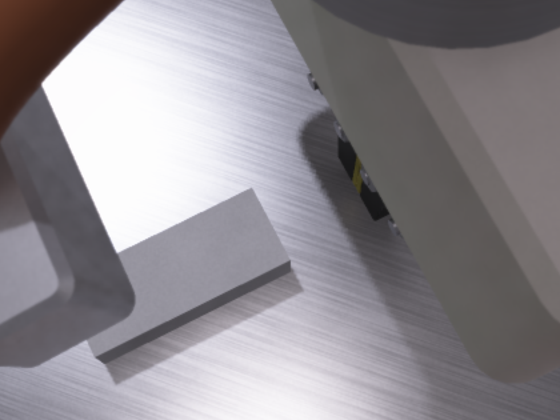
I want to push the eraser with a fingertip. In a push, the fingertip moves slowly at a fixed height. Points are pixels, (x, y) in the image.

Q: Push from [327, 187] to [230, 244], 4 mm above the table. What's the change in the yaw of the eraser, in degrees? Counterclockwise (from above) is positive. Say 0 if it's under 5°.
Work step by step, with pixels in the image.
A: In the image, it goes mostly left.
The center of mass is at [177, 276].
The push's line passes through the center of mass.
Pushing left, through the center of mass, slides it with almost no turn.
Answer: 0
